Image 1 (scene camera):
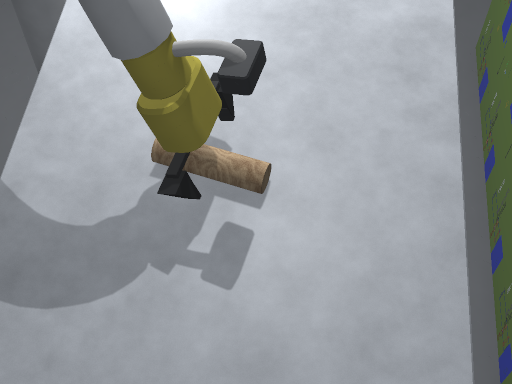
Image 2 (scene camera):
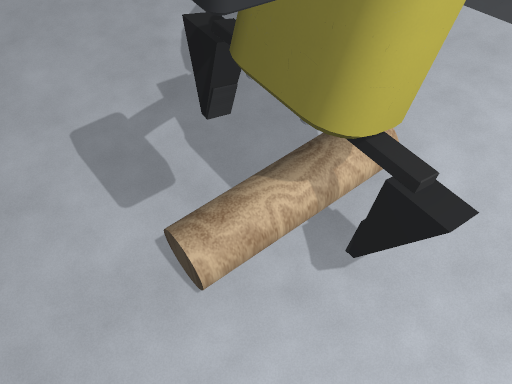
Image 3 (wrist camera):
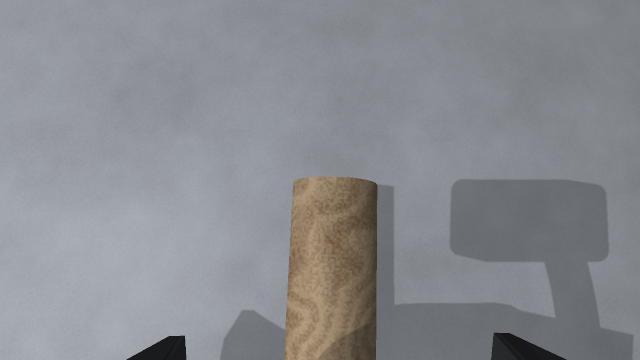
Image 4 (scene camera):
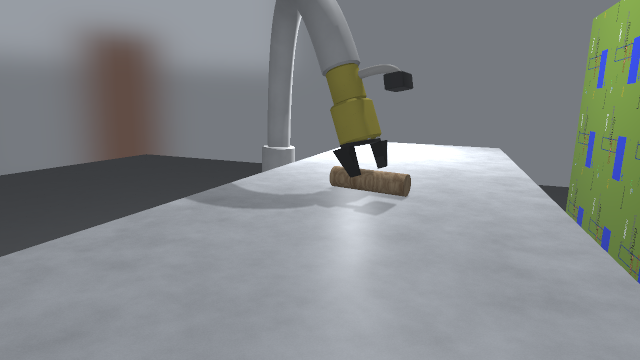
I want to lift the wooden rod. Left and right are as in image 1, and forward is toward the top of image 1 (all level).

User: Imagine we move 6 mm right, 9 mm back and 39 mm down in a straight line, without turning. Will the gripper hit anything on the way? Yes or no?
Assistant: Yes
